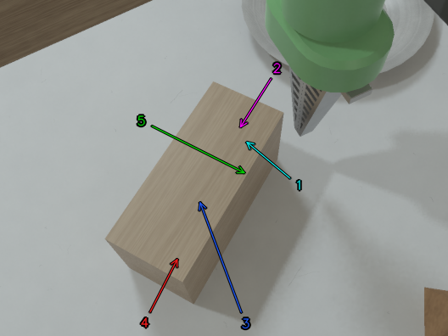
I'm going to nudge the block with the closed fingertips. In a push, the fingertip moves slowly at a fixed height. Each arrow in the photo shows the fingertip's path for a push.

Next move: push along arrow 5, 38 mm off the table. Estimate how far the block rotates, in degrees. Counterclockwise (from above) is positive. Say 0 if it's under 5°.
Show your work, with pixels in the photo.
The push goes from [151, 126] to [244, 172].
In the photo, it goes mostly right.
The center of mass is at [203, 193].
The push's line passes above the center of mass.
Pushing right, above the center of mass, turns it clockwise.
Answer: -42
